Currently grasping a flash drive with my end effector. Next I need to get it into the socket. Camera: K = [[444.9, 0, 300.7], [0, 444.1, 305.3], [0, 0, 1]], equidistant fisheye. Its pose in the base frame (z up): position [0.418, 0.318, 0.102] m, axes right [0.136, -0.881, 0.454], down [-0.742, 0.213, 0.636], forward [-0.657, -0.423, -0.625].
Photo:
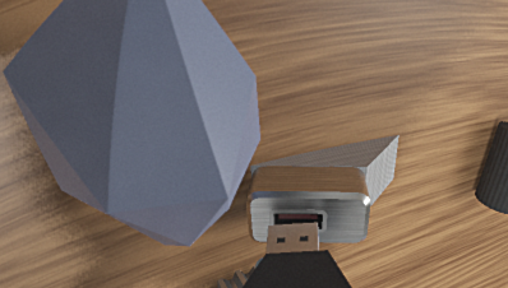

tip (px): (293, 230)
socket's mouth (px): (298, 221)
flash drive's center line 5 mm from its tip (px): (293, 244)
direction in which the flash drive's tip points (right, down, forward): [0.00, -0.79, 0.62]
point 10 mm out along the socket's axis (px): (296, 245)
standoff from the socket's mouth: 4.3 mm
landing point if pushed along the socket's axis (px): (294, 220)
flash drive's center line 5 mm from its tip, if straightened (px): (292, 242)
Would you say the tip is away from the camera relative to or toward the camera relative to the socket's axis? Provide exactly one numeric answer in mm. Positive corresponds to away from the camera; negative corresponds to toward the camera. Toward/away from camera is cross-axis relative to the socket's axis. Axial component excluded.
-0.3
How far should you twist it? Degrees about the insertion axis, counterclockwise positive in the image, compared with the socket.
-4
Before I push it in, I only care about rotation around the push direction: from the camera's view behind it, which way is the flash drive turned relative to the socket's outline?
Counterclockwise
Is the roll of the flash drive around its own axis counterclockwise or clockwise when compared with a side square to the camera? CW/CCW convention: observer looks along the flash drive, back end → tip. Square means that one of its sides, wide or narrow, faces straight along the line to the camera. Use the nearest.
counterclockwise
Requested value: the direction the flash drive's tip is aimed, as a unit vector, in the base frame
[0.18, -0.43, -0.89]
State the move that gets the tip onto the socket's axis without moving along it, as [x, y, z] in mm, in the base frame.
[-0.2, -0.9, 0.5]
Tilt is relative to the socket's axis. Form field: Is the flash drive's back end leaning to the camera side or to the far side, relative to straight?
The back end leans 6° to the far side.
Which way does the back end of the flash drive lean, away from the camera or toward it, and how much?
Away from the camera, 6 degrees.
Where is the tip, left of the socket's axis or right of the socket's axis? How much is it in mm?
left, 1.0 mm
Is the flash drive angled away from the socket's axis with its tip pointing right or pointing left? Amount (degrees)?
left, 2°
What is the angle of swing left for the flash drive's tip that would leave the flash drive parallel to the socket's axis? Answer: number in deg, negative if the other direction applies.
-2
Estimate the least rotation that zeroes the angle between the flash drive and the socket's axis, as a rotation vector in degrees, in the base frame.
[-2, 5, -3]
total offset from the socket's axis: 1.0 mm
